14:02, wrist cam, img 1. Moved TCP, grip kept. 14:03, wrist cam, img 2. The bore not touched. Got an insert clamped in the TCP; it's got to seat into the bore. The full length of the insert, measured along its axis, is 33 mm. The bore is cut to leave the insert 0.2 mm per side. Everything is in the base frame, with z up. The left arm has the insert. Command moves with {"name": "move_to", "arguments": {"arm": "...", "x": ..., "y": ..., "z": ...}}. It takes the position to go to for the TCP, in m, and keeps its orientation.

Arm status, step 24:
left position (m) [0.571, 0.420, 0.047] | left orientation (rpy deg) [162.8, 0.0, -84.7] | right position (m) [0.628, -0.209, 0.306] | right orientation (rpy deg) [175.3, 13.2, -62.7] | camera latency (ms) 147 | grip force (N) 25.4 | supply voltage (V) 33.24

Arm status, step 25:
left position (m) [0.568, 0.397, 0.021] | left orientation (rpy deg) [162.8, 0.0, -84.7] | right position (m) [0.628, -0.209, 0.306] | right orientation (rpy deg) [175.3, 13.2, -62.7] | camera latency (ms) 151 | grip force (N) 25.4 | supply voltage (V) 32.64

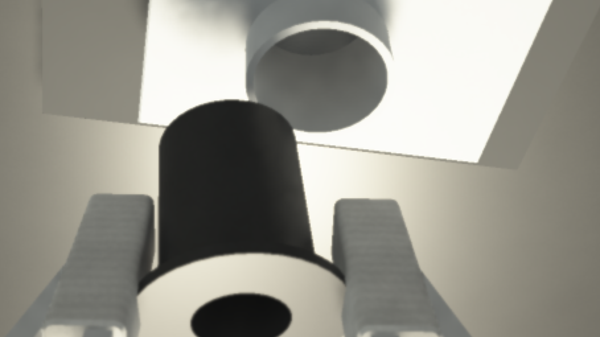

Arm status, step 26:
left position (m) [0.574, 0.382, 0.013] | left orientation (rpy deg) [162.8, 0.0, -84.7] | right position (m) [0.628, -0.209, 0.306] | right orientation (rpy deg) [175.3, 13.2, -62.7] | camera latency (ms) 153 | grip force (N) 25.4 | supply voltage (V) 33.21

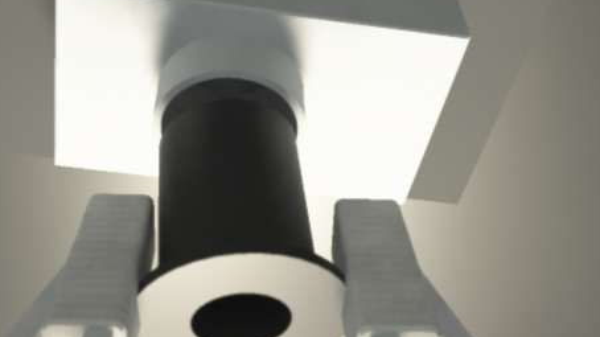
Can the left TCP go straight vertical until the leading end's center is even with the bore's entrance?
{"name": "move_to", "arguments": {"arm": "left", "x": 0.574, "y": 0.382, "z": 0.010}}
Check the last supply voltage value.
33.21 V
